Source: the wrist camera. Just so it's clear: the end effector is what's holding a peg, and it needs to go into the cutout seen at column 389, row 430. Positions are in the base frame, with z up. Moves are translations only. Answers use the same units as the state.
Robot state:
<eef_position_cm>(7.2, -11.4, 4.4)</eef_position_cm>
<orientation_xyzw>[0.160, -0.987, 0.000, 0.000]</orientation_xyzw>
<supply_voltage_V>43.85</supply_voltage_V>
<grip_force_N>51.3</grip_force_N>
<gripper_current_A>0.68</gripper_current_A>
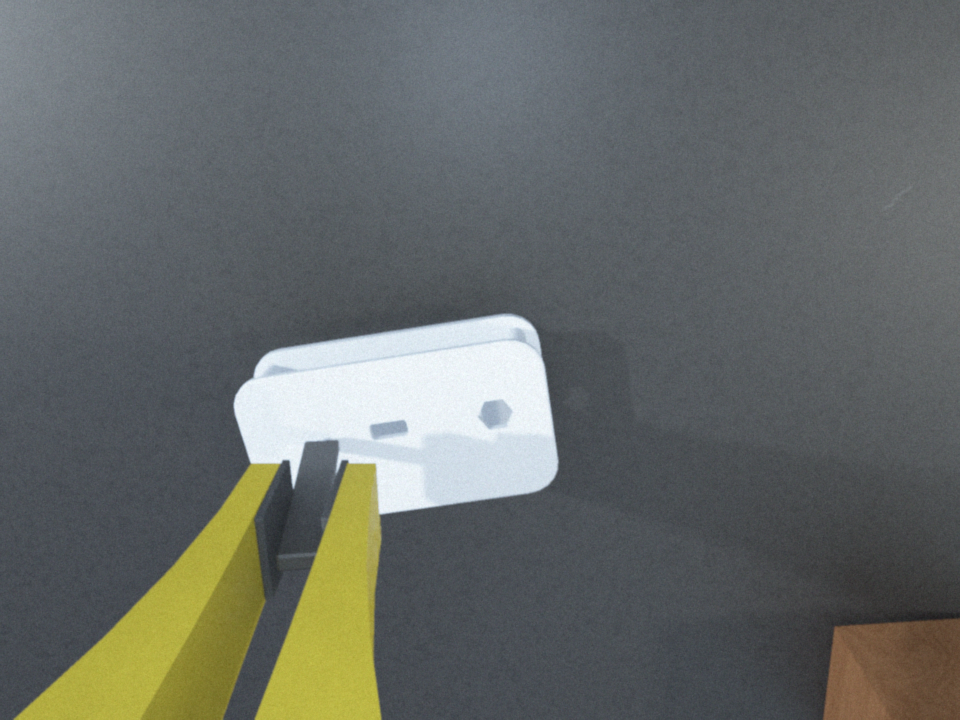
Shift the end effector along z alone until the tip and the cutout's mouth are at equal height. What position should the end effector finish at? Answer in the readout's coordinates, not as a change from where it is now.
(7.2, -11.4, 4.1)
